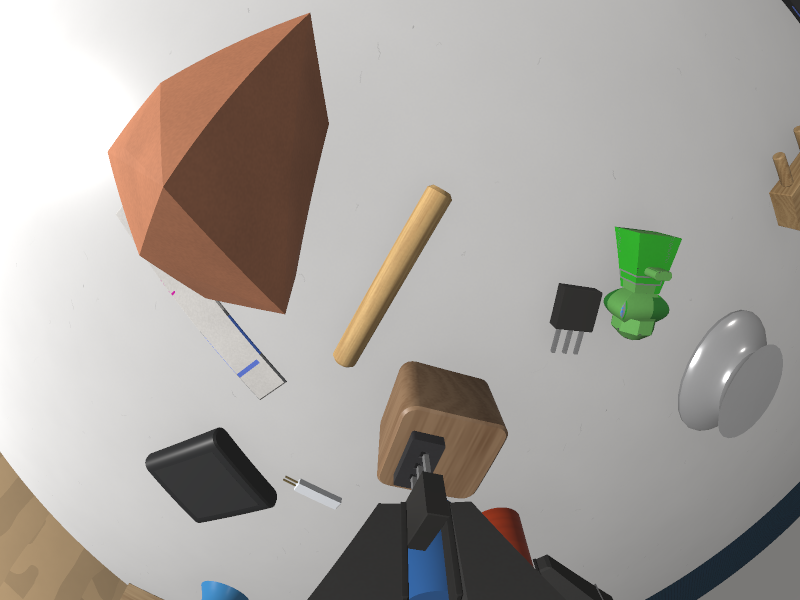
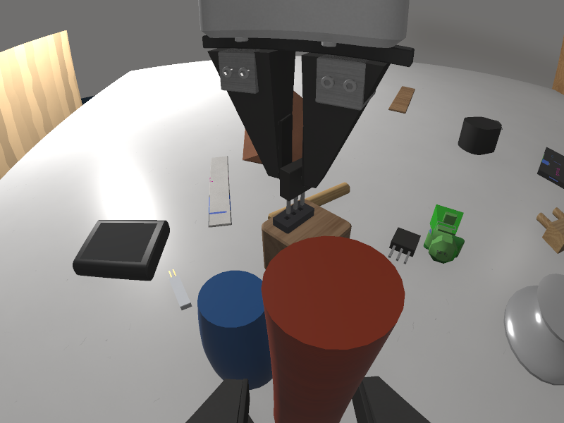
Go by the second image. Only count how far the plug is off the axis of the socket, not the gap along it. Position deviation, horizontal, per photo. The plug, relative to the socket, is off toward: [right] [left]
Right
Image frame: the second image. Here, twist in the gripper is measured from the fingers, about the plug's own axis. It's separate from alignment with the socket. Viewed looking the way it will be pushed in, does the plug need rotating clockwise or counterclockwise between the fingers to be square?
counterclockwise
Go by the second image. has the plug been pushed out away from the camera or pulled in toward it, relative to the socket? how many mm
pushed out away from the camera, 1.2 mm
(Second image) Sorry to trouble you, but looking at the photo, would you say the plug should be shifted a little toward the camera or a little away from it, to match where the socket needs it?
toward
